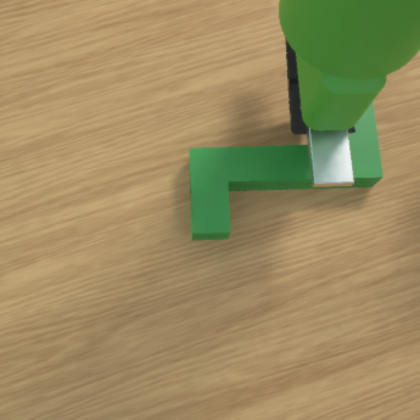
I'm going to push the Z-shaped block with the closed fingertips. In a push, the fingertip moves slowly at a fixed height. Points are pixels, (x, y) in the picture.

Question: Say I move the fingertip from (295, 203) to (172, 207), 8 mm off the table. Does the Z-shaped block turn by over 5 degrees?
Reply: Yes
